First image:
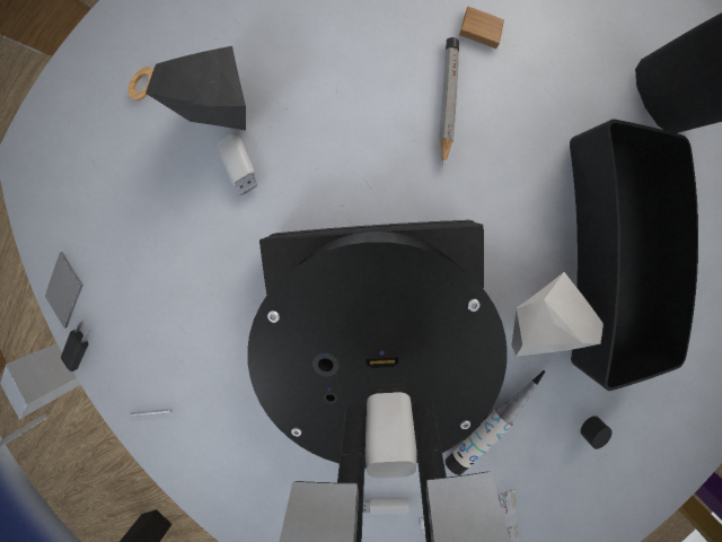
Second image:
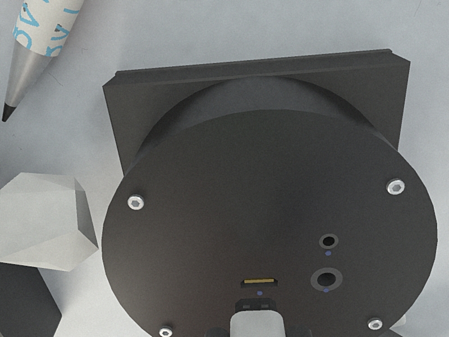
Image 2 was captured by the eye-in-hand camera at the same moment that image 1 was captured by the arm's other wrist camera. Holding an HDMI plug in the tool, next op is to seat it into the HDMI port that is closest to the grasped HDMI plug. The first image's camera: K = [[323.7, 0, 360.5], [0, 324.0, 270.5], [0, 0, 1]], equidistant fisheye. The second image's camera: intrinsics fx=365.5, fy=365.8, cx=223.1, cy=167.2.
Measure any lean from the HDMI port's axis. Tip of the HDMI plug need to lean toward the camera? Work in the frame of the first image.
No
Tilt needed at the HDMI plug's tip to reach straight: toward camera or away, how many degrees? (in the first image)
Away, 7°
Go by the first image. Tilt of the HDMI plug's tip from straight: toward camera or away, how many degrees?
Toward, 7°
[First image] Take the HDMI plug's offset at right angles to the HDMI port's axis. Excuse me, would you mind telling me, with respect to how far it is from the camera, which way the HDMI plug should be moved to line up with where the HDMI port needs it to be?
Nearer the camera
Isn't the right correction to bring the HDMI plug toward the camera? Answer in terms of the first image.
Yes
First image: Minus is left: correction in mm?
-2 mm
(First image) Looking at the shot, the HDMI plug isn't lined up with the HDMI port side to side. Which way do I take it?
Left
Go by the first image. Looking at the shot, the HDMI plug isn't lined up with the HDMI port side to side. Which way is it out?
Right
